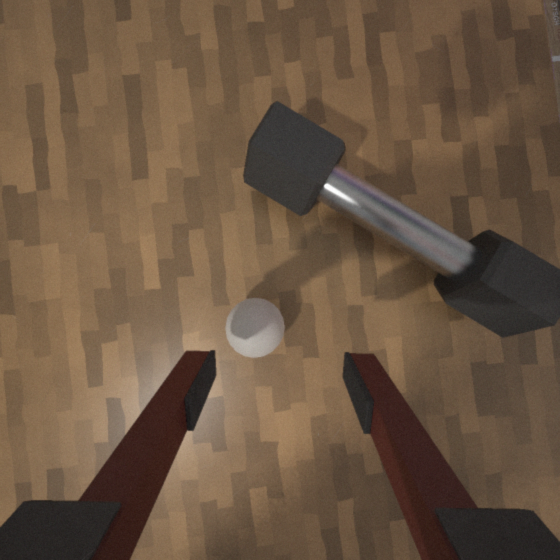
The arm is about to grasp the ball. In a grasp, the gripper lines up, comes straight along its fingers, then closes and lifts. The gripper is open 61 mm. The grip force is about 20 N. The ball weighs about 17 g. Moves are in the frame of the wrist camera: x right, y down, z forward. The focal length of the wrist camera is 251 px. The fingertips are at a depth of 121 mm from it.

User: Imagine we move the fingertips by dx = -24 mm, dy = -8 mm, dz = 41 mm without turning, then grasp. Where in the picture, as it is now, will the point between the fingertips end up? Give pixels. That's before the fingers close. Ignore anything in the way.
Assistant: (242, 329)

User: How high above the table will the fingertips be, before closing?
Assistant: 19 mm

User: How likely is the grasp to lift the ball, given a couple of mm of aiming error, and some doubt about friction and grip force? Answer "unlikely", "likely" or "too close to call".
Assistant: likely

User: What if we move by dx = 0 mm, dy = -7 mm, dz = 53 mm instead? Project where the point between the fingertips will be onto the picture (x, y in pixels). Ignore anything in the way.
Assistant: (279, 327)
